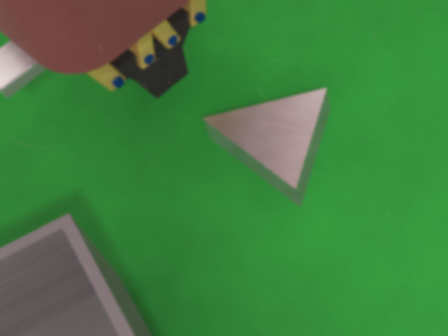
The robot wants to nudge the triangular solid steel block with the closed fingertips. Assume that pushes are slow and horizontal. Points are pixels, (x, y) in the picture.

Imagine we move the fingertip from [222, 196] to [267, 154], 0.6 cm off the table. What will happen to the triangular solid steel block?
It slides along with almost no turn.
